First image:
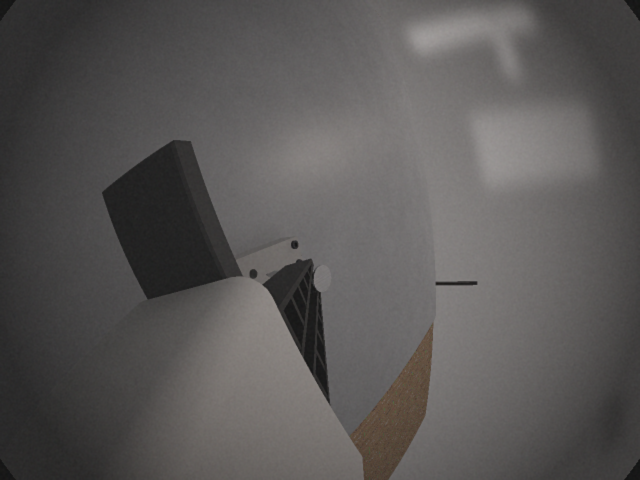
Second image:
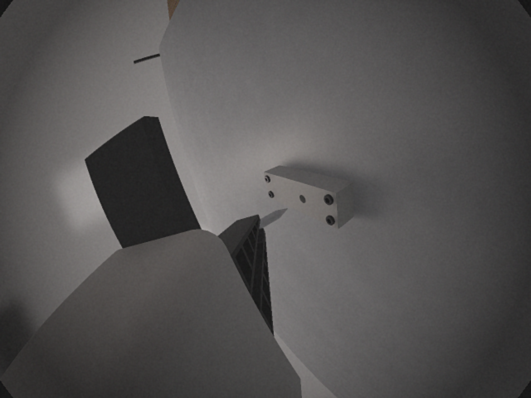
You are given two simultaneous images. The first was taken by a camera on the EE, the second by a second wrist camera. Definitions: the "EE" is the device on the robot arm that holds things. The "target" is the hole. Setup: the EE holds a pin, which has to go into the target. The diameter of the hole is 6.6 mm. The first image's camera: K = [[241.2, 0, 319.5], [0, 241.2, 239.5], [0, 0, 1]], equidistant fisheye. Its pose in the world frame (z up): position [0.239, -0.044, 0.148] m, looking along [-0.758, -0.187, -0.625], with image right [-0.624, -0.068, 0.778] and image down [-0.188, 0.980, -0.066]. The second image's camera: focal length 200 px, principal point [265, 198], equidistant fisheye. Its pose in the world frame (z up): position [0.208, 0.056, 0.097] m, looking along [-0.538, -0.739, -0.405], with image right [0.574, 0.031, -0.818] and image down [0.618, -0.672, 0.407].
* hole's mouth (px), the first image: [253, 273]
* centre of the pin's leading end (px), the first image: [266, 274]
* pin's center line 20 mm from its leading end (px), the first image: [288, 276]
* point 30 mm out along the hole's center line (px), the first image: [284, 275]
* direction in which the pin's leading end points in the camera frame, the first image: [-0.76, 0.06, 0.65]
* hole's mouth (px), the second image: [302, 199]
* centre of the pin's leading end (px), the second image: [287, 208]
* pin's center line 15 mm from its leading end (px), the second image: [269, 218]
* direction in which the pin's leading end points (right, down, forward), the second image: [0.80, -0.42, 0.43]
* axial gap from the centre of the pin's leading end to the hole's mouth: 0.0148 m
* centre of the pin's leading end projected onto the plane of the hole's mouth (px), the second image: [303, 199]
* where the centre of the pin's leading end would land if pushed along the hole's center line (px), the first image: [252, 273]
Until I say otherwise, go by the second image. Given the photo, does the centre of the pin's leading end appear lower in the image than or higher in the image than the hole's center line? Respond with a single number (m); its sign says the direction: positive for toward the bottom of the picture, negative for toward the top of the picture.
0.0006
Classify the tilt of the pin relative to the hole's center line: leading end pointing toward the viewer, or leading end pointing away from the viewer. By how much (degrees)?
1 degree away
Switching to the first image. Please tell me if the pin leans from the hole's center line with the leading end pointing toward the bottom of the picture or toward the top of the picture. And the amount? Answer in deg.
1 degree up
